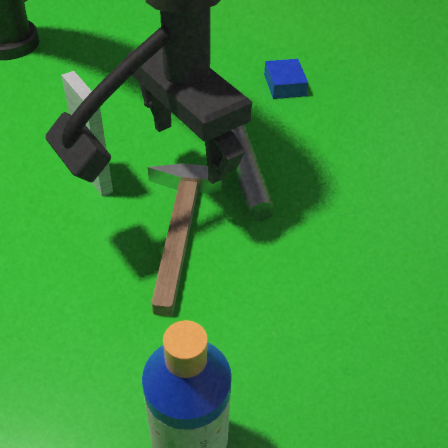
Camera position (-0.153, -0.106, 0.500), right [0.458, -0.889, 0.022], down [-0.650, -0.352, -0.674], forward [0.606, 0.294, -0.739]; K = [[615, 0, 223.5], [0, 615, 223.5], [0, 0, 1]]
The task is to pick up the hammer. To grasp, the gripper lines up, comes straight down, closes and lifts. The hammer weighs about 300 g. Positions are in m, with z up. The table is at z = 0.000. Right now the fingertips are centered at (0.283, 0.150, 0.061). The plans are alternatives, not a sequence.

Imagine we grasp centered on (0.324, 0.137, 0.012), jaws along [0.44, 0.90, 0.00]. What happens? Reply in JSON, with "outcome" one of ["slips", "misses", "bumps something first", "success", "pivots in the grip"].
{"outcome": "bumps something first"}

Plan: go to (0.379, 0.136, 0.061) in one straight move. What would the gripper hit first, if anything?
Nothing

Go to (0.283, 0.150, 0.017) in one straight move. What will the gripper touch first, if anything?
Nothing

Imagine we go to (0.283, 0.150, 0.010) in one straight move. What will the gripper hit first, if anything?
Nothing
